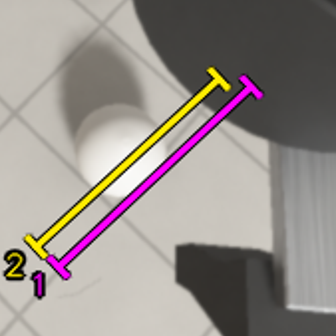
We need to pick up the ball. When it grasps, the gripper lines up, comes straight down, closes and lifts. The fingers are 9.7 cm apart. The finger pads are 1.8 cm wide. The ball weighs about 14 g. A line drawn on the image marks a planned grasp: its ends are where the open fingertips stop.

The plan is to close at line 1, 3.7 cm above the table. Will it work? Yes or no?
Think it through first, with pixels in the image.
Open fingertips: (58, 267) and (251, 86)
Way in: clear.
Between the pads: nothing. They close 0.3 cm short of it.
Answer: No
